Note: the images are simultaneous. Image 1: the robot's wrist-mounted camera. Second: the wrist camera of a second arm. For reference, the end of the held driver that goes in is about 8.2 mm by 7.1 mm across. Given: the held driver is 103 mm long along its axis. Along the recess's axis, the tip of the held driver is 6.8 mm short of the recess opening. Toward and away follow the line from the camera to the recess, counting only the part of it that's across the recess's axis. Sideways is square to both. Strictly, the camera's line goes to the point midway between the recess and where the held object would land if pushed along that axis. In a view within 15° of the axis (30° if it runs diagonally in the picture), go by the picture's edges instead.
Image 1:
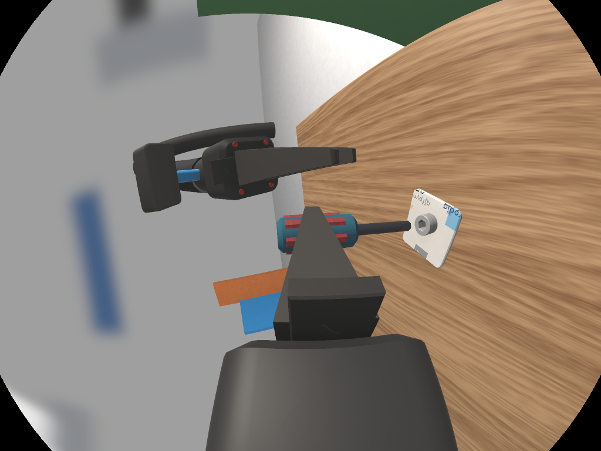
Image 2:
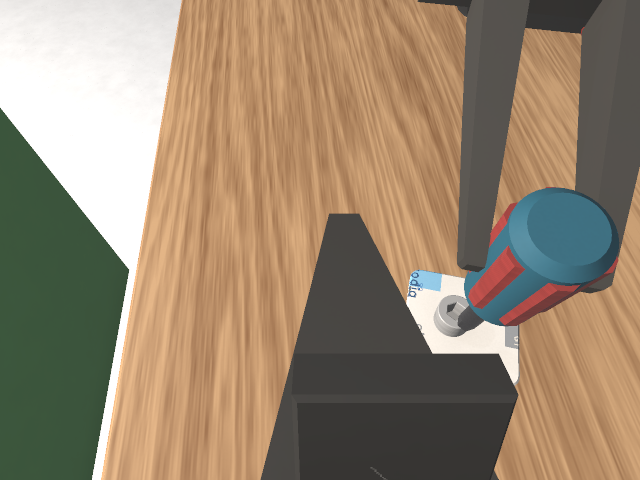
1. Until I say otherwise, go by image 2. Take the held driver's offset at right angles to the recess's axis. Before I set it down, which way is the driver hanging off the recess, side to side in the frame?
Right
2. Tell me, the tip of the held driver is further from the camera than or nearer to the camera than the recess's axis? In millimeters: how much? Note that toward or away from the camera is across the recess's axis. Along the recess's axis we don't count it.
nearer, 6 mm
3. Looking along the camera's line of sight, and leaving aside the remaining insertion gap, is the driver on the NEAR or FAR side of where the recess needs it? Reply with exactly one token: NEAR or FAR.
NEAR
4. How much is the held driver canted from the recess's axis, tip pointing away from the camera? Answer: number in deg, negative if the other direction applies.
11
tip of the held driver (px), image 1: [408, 225]
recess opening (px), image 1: [421, 225]
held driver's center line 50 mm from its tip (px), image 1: [352, 230]
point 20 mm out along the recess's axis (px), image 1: [405, 230]
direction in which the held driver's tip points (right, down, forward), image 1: [0.99, -0.06, 0.13]
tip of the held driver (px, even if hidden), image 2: [466, 322]
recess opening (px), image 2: [456, 311]
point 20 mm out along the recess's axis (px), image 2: [467, 291]
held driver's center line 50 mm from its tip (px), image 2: [499, 291]
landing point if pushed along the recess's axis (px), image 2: [462, 328]
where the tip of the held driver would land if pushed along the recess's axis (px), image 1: [414, 224]
